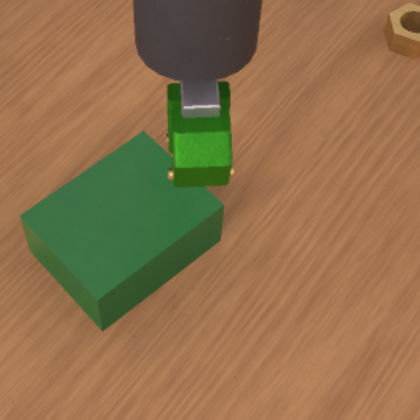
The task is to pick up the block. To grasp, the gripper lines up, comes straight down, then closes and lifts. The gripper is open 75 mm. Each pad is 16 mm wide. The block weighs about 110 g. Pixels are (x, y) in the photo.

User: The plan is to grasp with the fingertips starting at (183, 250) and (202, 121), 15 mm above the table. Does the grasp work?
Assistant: No
